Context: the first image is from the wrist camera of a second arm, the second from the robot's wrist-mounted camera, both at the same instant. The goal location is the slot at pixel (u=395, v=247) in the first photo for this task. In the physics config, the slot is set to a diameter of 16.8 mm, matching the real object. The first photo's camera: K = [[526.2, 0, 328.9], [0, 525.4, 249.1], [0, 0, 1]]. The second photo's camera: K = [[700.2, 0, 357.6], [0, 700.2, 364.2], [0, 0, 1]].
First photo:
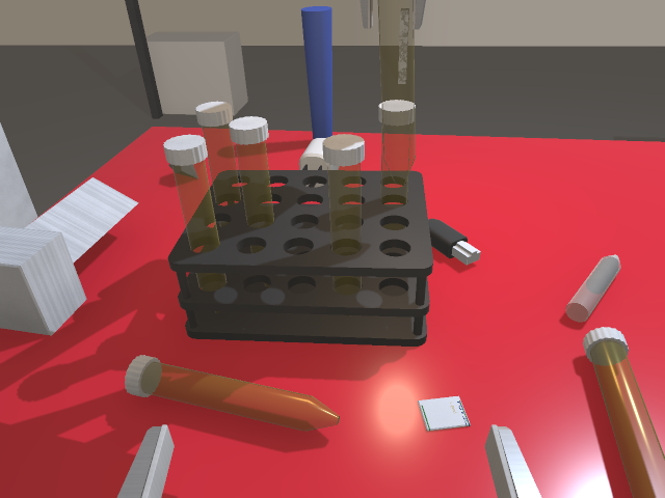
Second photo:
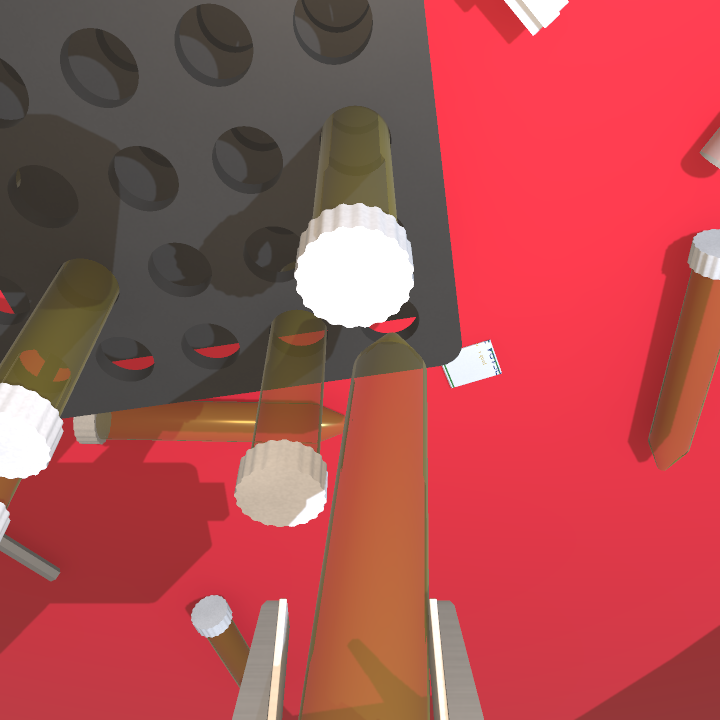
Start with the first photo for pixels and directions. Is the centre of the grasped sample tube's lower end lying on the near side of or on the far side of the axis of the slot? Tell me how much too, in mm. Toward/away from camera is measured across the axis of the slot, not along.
Far side, 15.4 mm
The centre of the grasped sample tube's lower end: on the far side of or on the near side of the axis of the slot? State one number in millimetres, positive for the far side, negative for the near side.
15.4
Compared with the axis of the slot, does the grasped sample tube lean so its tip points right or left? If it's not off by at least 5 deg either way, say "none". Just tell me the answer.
none
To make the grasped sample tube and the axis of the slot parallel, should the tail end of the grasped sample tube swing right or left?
Right
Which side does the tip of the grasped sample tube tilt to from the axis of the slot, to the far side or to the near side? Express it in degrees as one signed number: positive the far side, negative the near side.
-7
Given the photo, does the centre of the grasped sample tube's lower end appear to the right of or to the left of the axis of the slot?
Right
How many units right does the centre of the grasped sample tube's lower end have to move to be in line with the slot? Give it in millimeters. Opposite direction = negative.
-1.4
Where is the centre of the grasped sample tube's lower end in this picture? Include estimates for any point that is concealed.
(400, 185)
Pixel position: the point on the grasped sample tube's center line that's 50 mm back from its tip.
(397, 87)
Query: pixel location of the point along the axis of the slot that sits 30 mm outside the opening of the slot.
(396, 197)
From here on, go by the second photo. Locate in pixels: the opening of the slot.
(389, 320)
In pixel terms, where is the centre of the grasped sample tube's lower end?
(392, 339)
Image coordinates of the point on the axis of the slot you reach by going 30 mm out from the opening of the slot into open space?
(393, 391)
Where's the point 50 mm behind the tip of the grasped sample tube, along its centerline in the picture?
(381, 485)
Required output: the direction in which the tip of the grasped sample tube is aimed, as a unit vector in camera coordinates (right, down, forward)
[0.08, -0.54, 0.84]
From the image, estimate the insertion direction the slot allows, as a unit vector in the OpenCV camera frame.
[0.00, -0.63, 0.77]
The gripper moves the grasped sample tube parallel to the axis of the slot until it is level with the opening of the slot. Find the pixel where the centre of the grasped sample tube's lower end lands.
(388, 273)
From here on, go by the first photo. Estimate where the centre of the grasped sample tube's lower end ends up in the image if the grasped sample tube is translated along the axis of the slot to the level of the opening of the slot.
(398, 232)
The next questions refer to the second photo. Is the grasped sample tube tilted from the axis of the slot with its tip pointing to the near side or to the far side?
Far side
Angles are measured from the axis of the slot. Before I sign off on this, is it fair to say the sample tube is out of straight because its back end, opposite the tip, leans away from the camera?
No
